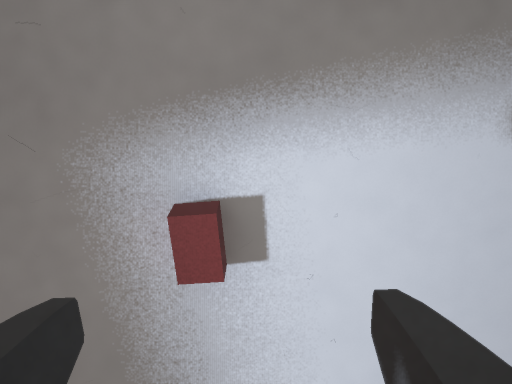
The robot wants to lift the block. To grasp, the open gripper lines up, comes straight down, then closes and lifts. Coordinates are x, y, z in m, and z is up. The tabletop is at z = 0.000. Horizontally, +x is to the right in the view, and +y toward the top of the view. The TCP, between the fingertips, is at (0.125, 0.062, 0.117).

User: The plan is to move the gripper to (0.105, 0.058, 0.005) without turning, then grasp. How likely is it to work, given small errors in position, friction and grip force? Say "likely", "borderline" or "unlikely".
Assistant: unlikely

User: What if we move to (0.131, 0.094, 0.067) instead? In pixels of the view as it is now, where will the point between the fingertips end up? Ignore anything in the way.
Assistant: (256, 137)
